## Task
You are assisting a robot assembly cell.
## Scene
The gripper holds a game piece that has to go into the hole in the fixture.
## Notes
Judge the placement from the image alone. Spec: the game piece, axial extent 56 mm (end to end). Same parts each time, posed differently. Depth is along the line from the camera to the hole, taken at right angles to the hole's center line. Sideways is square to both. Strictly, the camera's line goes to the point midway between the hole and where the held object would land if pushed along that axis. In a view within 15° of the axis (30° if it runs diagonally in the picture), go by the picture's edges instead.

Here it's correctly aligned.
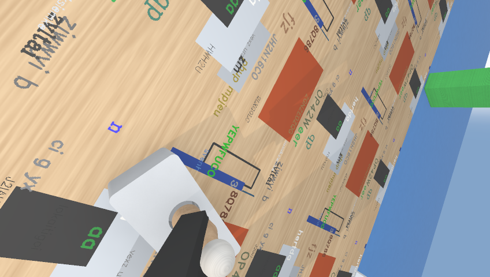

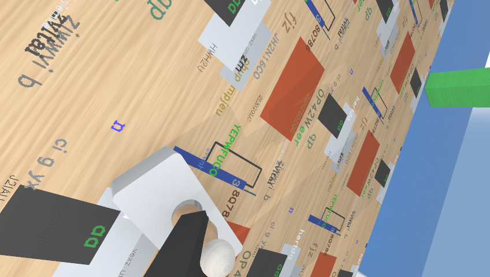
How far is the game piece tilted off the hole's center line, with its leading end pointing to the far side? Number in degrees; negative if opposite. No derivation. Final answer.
0

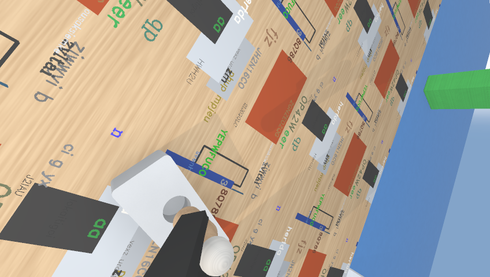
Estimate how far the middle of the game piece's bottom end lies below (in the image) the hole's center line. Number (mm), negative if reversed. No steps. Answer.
-3.2
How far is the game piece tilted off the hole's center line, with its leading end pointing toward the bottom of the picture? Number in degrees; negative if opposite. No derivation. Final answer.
3

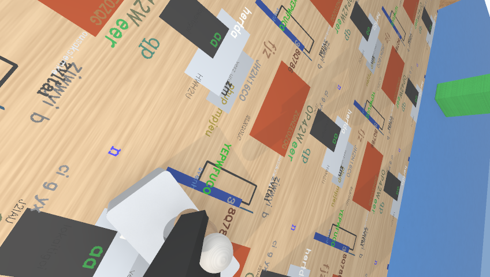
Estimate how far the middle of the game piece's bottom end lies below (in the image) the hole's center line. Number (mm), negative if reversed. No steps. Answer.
-8.6
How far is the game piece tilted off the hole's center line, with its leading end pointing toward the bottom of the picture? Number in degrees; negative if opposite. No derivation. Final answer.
0

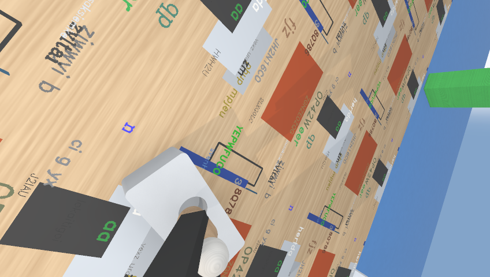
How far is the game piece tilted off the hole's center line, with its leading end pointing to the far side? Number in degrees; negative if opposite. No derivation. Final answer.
9
